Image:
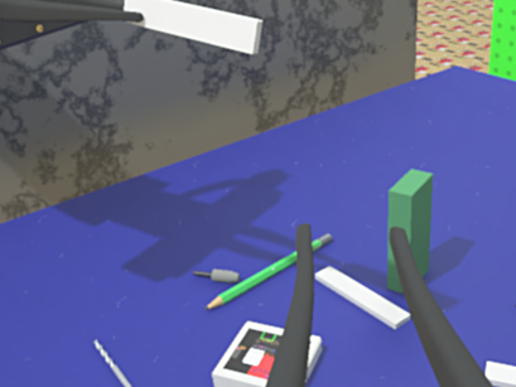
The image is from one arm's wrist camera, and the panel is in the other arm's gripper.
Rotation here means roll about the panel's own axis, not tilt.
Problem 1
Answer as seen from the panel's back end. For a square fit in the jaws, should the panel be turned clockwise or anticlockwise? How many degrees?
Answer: Clockwise, 15°

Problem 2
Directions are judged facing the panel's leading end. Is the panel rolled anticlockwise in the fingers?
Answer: No

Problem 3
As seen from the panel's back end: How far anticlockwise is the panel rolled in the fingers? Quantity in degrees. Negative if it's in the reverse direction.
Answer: 15
